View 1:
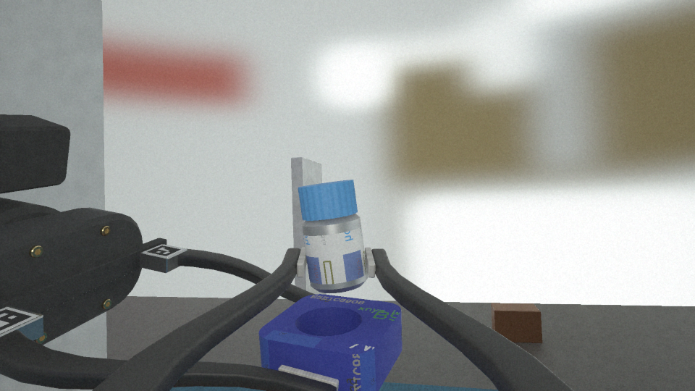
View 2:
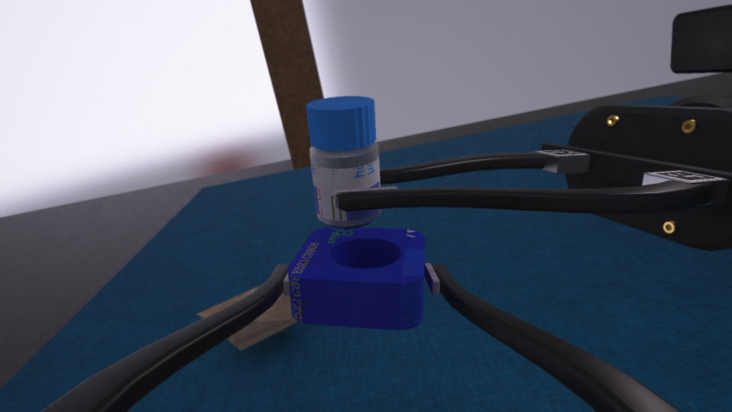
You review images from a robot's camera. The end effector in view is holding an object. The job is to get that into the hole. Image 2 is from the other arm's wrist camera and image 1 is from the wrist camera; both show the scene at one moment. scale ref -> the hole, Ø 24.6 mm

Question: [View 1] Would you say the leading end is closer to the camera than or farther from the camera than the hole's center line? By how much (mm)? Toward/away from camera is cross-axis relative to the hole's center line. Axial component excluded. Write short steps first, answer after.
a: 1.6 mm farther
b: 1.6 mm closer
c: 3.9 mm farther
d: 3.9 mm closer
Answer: View 1: leading end at (339, 285), hole at (328, 320)
View 2: leading end at (349, 216), hole at (365, 252)
Let g be the gap along the axis, d the offset away from view 1's camera, and s the offset to the right in view 1
s ≈ 4.8 mm
In view 1 it looks 12.3 mm out along the axis: 0.91 g + 0.41 d - 0.01 s = 12.3
In view 2 it looks -5.2 mm across the axis (right is positive): -0.95 d - 0.31 s = -5.2
Solving: g = 11.8 mm, d = 3.9 mm
Final answer: c
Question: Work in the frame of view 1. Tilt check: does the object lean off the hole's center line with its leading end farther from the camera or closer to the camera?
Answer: Closer
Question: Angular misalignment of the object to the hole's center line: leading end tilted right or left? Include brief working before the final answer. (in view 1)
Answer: Leading end at (339, 285)
30 mm back along its center line: (328, 206)
If it were straight, that would be at (336, 206)
The difference has a component of 7.2 px left
At about 2.72 px/mm, that's 7.2 / 2.72 = 2.6 mm
Its rear end leans asin(2.6 / 30) = 5° that way, so its leading end points right
Final answer: Right
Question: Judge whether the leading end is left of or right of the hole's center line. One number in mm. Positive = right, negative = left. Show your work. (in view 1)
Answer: Leading end at (339, 285), hole at (328, 320)
Gap along the axis ≈ 11.7 mm
Pushed straight in, it lands at (341, 315)
Its miss has a component of 12.9 px right
Scale that way ≈ 2.67 px/mm
Offset = 12.9 / 2.67 = 4.8 mm
Final answer: 4.8
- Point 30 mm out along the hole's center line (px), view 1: (324, 241)
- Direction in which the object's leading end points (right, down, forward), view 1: [0.14, 0.99, 0.07]
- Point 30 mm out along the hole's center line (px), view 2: (363, 166)
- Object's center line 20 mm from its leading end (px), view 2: (345, 161)
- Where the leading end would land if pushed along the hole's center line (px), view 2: (350, 248)
